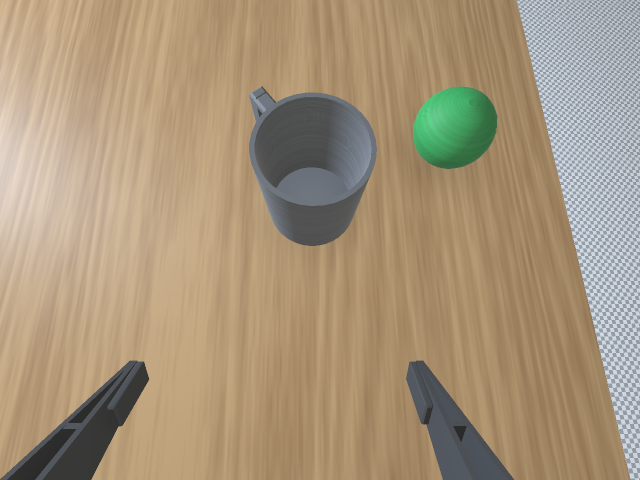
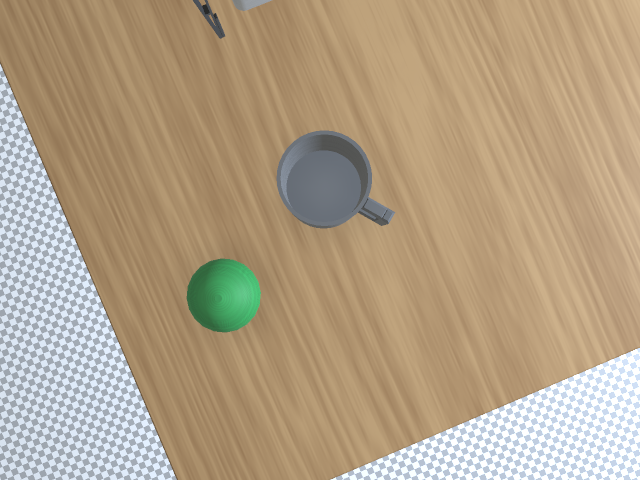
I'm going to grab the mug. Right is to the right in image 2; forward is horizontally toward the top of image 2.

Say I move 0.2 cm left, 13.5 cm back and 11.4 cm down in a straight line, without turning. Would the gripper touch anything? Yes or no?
Yes
